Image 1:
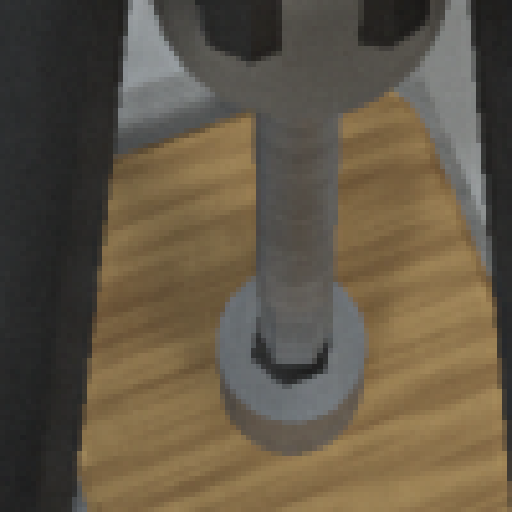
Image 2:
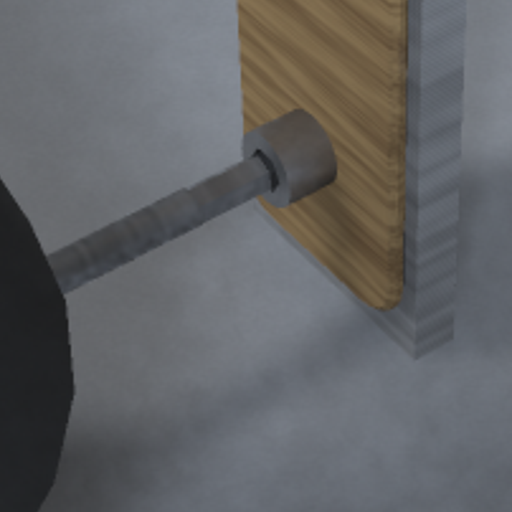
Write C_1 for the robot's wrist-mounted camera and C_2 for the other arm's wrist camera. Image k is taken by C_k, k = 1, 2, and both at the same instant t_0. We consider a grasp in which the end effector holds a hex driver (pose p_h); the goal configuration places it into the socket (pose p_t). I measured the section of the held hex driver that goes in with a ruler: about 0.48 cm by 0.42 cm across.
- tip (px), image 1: (294, 332)
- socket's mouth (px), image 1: (291, 342)
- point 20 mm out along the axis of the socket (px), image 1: (292, 224)
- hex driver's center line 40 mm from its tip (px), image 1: (298, 65)
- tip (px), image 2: (262, 171)
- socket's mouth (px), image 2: (265, 170)
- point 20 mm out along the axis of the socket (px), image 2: (121, 241)
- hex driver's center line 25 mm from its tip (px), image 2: (80, 262)
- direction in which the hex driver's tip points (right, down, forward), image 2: [0.81, -0.43, 0.39]
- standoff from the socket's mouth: 0.2 mm
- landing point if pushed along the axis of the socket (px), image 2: (263, 171)
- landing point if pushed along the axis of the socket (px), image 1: (294, 332)
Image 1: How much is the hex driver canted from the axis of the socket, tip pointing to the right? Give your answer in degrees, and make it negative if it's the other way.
0
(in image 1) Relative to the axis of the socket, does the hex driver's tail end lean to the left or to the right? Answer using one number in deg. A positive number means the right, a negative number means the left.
0
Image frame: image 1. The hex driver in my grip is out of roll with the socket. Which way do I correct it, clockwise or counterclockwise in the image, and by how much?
Counterclockwise, by 21°.
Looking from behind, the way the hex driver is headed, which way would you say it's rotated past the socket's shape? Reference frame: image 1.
Clockwise.
